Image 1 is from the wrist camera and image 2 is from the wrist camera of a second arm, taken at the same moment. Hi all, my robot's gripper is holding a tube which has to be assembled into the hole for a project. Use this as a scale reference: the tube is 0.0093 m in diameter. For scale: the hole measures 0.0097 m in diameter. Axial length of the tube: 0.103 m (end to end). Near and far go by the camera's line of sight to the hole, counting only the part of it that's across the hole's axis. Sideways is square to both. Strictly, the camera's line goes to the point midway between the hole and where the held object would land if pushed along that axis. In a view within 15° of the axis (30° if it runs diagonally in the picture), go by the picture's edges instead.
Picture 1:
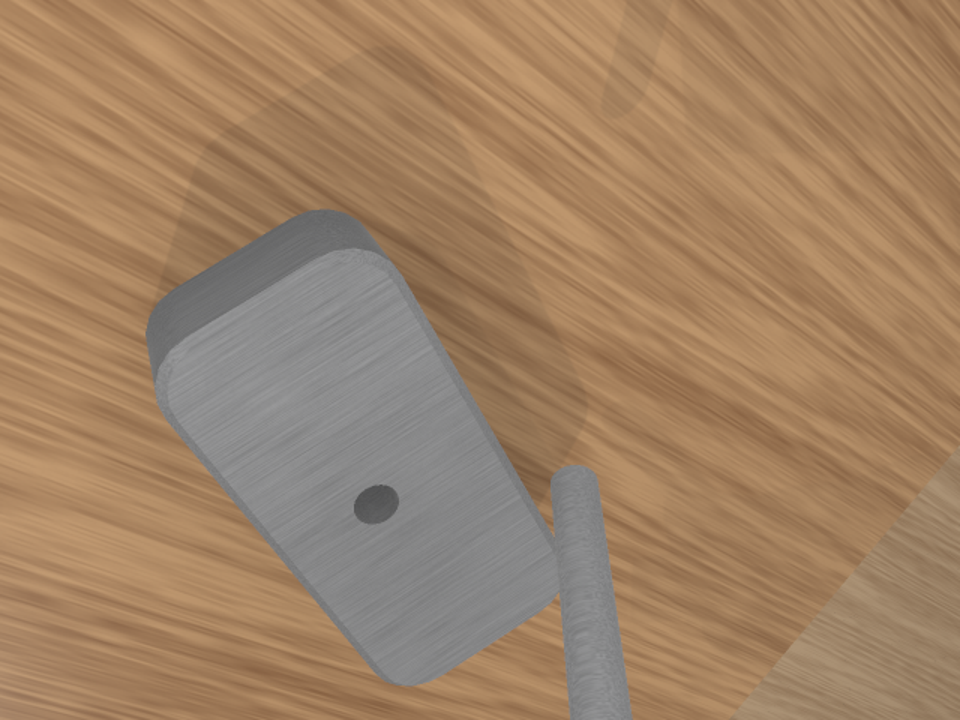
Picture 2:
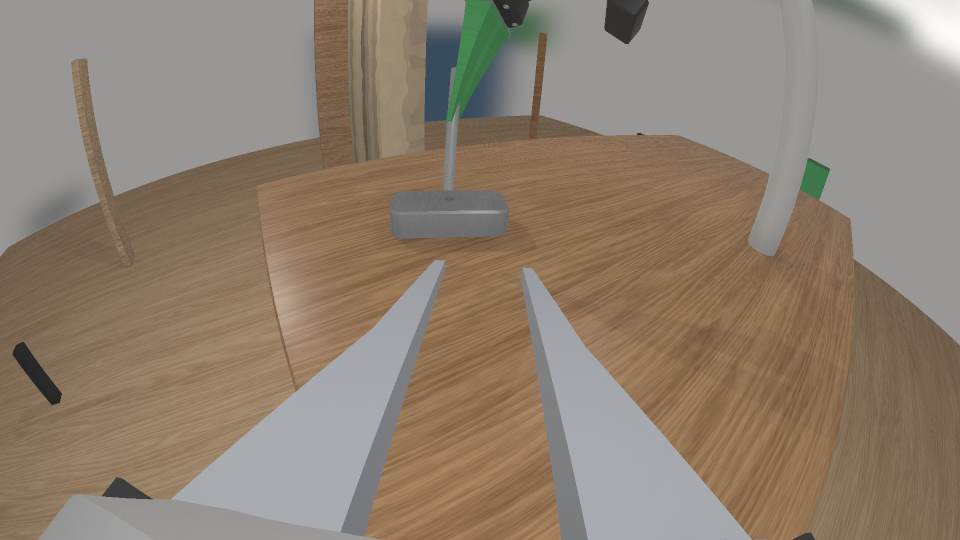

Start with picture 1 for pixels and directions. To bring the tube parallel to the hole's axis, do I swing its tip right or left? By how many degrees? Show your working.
Tip at (574, 483)
50 mm back along its center line: (598, 693)
If it were straight, that would be at (710, 657)
The difference has a component of 114.6 px left
At about 6.5 px/mm, that's 114.6 / 6.5 = 17.6 mm
Its tail end leans asin(17.6 / 50) = 21° that way, so its tip points right
=> 21° left
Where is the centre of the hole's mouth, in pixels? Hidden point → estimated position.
(376, 504)
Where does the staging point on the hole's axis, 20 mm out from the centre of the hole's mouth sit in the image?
(403, 562)
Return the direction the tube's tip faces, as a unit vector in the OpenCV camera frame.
[0.00, -0.55, 0.84]
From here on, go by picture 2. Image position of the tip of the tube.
(448, 190)
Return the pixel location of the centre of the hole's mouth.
(449, 198)
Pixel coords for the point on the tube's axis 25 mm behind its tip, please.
(449, 159)
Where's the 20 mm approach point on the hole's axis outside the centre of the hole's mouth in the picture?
(449, 178)
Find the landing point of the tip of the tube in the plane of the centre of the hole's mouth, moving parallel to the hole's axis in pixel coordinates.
(447, 215)
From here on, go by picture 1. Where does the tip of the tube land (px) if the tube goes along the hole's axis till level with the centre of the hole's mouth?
(528, 425)
